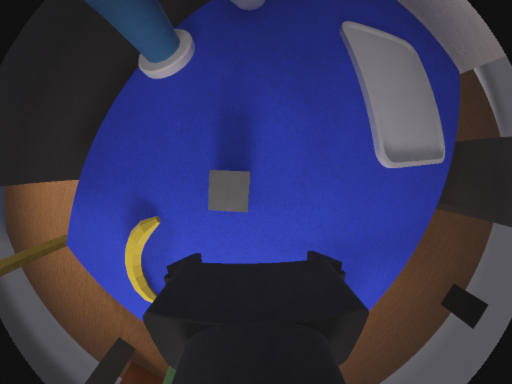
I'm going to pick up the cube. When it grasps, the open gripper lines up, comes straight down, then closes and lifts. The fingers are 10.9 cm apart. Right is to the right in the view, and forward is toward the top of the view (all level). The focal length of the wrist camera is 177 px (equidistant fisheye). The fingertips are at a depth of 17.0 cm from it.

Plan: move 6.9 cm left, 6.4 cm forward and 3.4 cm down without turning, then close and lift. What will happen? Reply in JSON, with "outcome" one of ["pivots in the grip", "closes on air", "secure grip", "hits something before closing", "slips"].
{"outcome": "hits something before closing"}

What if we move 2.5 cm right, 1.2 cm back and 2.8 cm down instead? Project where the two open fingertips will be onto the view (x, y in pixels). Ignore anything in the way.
[229, 257] and [318, 253]

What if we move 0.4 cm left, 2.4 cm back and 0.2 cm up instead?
[200, 277] and [301, 275]

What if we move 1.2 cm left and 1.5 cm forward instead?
[188, 243] and [296, 242]

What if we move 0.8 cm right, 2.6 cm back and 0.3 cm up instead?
[210, 280] and [312, 276]

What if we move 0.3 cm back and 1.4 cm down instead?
[205, 254] and [303, 252]

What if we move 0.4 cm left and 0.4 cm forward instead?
[197, 253] and [303, 251]

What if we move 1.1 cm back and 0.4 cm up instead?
[201, 268] and [307, 266]

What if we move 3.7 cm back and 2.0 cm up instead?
[200, 297] and [308, 294]
